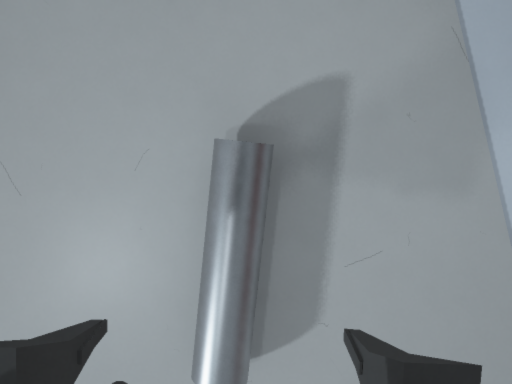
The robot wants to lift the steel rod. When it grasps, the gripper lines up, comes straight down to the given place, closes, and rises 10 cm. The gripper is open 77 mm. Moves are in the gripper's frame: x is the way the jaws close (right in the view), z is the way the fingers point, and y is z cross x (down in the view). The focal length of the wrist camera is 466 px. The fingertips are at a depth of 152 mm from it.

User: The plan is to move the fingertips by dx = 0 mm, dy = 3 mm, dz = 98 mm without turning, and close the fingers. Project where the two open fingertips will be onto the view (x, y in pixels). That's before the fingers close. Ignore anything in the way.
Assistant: (165, 259) and (309, 264)

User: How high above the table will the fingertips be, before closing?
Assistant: 20 mm

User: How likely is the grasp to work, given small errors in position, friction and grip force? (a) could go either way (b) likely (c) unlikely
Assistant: a

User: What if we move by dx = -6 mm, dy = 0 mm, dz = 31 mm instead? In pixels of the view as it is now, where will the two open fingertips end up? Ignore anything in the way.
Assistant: (118, 293) and (313, 301)

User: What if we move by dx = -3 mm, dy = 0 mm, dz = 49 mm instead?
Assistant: (138, 280) and (316, 287)

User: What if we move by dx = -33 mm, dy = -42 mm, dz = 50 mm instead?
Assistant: (67, 180) and (249, 187)

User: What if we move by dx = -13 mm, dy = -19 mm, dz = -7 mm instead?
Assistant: (57, 272) and (307, 282)
